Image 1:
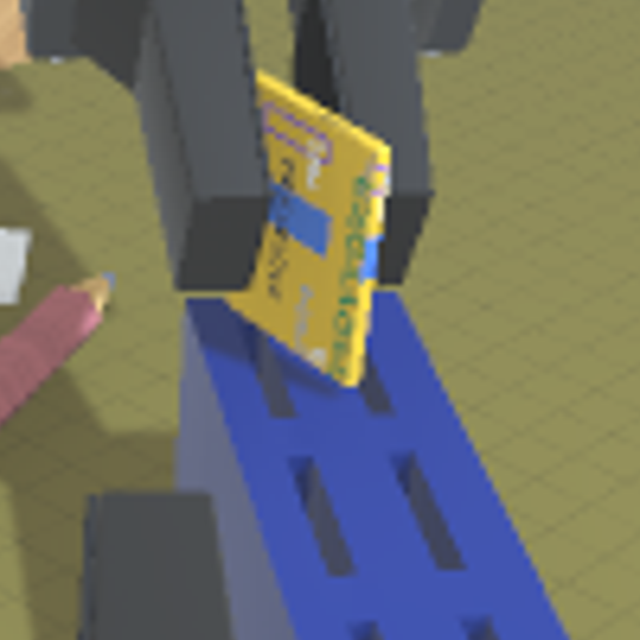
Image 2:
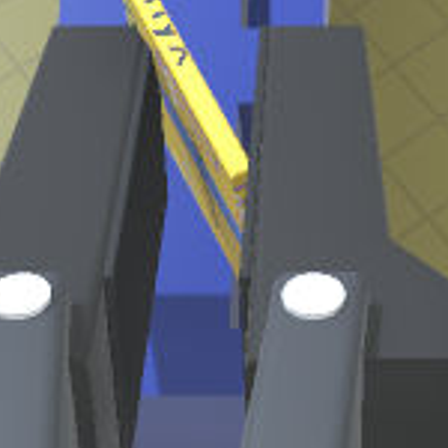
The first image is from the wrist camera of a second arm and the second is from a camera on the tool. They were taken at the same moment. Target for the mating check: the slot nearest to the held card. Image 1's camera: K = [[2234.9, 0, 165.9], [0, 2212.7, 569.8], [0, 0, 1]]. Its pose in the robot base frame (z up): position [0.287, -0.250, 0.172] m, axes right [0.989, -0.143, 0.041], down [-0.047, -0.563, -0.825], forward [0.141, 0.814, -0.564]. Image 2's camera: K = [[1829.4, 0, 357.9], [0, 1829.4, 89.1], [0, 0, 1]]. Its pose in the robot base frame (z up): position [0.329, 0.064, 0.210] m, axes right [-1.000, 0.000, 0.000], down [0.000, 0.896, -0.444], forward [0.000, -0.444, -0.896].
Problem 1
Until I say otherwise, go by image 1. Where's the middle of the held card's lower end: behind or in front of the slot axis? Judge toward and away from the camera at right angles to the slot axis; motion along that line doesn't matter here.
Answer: behind

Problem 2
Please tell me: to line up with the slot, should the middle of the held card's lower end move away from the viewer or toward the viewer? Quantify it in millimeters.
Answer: 2 mm toward

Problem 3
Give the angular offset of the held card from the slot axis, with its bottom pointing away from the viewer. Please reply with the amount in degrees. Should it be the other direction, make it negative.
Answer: 1

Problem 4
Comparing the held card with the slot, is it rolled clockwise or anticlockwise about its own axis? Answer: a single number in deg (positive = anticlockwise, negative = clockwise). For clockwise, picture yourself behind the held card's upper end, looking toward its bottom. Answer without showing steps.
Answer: 28

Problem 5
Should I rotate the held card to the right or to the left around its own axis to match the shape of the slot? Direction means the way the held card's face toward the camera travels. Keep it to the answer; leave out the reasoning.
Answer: left

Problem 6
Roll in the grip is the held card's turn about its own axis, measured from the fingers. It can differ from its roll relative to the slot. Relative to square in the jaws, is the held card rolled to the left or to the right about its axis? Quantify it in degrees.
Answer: 28° right
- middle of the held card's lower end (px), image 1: [291, 344]
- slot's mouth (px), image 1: [266, 367]
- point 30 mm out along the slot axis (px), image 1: [283, 147]
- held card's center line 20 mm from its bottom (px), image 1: [308, 201]
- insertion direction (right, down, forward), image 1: [-0.04, 0.82, 0.56]
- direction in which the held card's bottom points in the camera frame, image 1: [-0.07, 0.81, 0.58]
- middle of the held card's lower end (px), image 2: [215, 214]
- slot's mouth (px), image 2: [249, 212]
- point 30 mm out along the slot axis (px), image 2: [231, 82]
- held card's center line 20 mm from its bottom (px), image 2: [195, 126]
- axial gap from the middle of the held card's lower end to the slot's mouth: 3 mm
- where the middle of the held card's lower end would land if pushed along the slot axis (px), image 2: [217, 224]
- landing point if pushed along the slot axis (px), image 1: [290, 361]

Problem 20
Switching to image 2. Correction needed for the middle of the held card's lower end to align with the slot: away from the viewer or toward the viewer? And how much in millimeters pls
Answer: 1 mm away

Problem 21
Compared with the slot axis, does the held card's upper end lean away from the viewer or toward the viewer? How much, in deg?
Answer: 2° away

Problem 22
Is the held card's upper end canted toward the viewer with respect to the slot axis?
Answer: no
